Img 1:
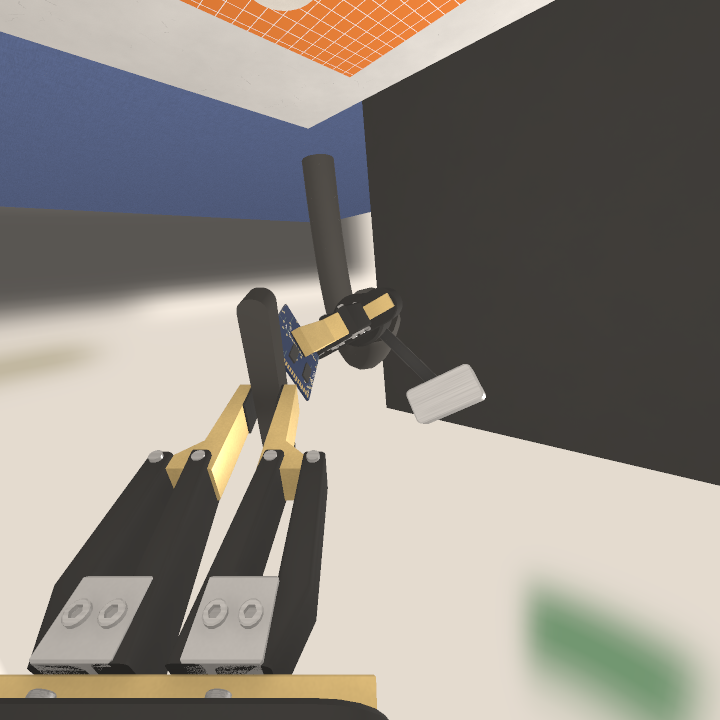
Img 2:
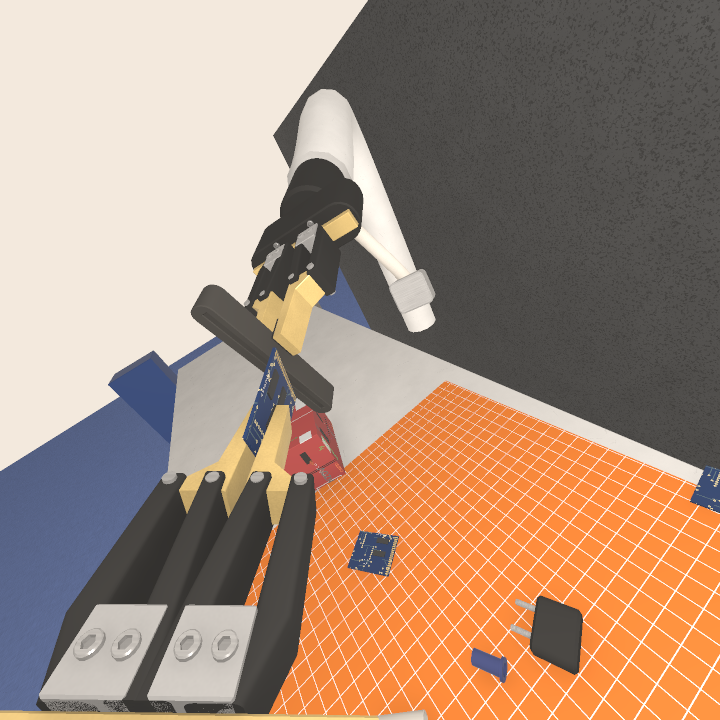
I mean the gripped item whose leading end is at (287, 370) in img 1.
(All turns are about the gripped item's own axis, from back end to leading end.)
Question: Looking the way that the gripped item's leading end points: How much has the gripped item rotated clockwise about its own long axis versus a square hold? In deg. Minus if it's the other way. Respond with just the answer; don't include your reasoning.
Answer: -6

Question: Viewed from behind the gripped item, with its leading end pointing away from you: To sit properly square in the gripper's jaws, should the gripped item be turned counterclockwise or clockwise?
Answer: clockwise

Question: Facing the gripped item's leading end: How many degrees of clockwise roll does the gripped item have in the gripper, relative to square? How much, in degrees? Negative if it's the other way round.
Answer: +6

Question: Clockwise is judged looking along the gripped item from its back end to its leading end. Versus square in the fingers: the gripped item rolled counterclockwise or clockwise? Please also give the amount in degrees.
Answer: counterclockwise, 6 degrees
